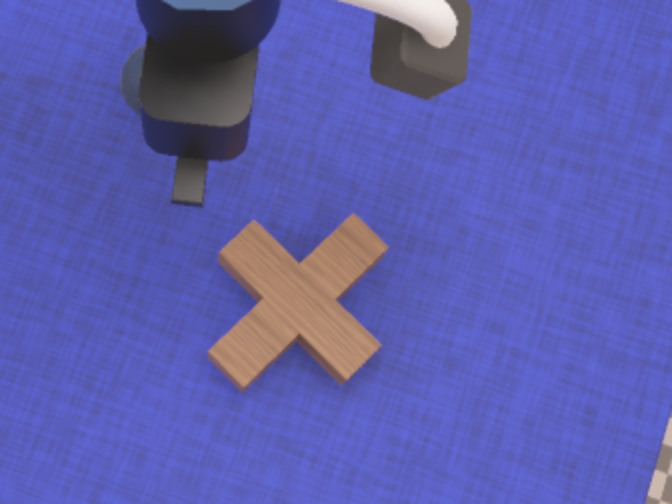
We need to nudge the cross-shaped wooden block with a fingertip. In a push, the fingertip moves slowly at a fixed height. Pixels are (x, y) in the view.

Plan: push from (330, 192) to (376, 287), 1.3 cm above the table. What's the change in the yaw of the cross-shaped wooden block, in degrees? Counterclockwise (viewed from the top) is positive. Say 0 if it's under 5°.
-37
